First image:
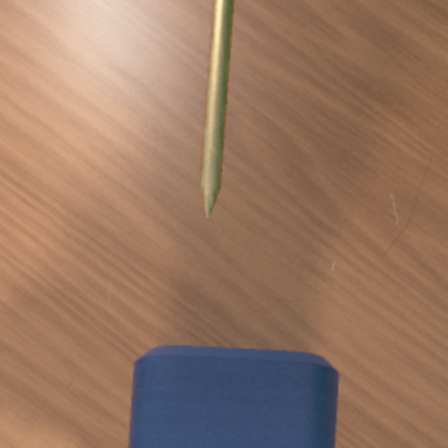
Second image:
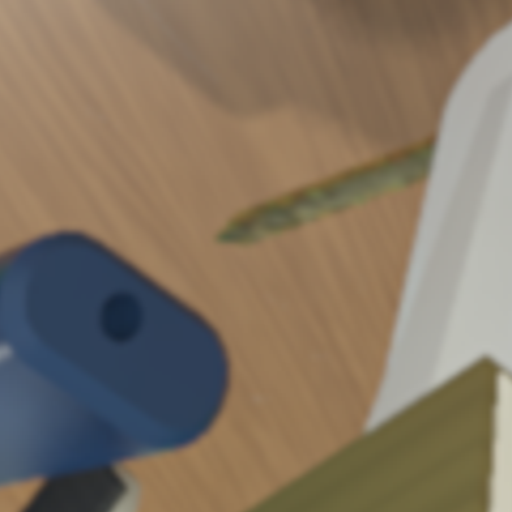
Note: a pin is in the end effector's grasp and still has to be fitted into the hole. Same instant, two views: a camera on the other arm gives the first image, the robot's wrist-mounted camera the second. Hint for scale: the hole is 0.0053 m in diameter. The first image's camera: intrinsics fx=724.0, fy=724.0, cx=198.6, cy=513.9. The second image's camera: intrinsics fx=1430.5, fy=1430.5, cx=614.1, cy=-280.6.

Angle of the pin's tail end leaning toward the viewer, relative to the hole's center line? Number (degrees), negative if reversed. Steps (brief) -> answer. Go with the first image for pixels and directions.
Tip at [207, 218]
30 mm back along its center line: [221, 35]
If it were straight, that would be at [219, 31]
The difference has a component of 3.6 px away from the viewer
At about 4.41 px/mm, that's 3.6 / 4.41 = 0.8 mm
Its tail end leans asin(0.8 / 30) = 2° that way, so its tip points toward the viewer
Answer: -2
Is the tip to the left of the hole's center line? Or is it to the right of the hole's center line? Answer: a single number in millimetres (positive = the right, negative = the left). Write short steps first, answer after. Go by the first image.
Tip at [207, 218], hole at [223, 359]
Gap along the axis ≈ 22.6 mm
Pushed straight in, it lands at [198, 361]
Its miss has a component of 25.2 px to the left
Scale that way ≈ 6.51 px/mm
Offset = 25.2 / 6.51 = 3.9 mm
Answer: -3.9
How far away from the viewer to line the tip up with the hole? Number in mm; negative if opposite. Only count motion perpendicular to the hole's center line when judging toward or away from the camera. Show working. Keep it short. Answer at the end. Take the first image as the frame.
The first image: tip at [207, 218], hole at [223, 359]
The second image: tip at [215, 238], hole at [121, 317]
Let g be the gap along the axis, d the offset away from the first image's camera, and s the offset to the right in the first image
s ≈ -3.9 mm
In the first image it looks 21.3 mm out along the axis: 0.97 g - 0.24 d = 21.3
In the second image it looks 10.2 mm out along the axis: 0.49 g + 0.61 d + 0.63 s = 10.2
Solving: g = 22.6 mm, d = 2.6 mm
Answer: -2.6
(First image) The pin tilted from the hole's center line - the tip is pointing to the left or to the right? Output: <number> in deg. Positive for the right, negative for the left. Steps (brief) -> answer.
Tip at [207, 218]
30 mm back along its center line: [221, 35]
If it were straight, that would be at [219, 31]
The difference has a component of 1.8 px to the right
At about 6.32 px/mm, that's 1.8 / 6.32 = 0.3 mm
Its tail end leans asin(0.3 / 30) = 1° that way, so its tip points to the left
Answer: -1
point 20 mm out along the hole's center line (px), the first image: [231, 229]
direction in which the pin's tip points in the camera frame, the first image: [-0.07, 1.00, -0.06]
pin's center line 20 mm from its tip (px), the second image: [335, 193]
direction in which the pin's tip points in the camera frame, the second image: [-0.72, 0.42, 0.55]
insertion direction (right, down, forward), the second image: [-0.71, 0.41, 0.58]
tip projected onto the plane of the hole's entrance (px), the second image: [105, 278]
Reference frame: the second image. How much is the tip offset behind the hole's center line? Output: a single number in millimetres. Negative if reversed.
-0.9
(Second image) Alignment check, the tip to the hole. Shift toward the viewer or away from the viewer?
away
